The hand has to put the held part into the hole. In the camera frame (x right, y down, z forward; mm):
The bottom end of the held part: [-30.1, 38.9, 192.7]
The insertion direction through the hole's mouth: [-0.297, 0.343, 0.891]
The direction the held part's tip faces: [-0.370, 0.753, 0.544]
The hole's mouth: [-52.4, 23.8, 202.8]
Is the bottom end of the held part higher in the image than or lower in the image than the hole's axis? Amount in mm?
lower, 17.7 mm

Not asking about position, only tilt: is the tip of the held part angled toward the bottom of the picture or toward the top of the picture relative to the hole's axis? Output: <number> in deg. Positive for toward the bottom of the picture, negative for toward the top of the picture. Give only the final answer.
30.5

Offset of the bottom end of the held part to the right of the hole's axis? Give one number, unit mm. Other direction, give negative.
20.1

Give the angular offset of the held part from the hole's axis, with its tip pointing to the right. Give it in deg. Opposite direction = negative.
-7.0
